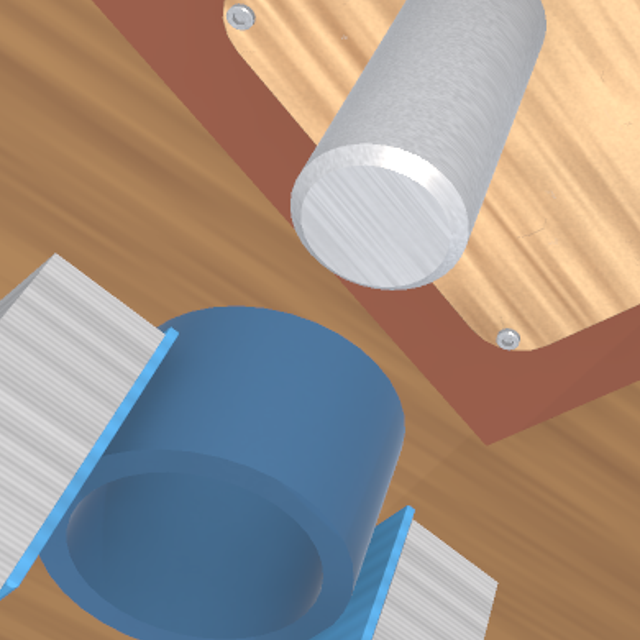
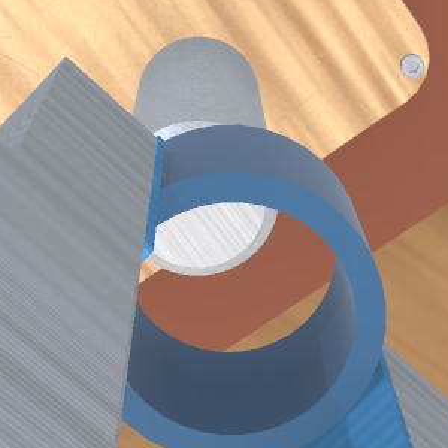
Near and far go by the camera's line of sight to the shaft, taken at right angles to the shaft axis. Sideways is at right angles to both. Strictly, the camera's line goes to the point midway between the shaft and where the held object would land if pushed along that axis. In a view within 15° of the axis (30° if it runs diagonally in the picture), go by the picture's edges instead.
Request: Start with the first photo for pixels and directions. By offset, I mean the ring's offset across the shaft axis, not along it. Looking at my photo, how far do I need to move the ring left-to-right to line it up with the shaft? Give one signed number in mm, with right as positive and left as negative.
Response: +1.9 mm
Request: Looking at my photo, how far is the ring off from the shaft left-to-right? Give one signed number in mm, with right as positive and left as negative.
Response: -1.9 mm
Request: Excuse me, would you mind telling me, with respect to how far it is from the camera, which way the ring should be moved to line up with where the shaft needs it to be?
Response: Nearer the camera
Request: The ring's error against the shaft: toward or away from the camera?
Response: Away
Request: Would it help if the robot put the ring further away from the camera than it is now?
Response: No
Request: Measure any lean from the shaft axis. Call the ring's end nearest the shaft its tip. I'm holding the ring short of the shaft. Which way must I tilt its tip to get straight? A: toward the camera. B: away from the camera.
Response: B
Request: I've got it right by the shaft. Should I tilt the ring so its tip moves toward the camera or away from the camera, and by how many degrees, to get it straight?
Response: Tip away from the camera, 2°
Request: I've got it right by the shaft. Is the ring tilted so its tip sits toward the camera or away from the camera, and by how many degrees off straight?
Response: Tip toward the camera, 2°
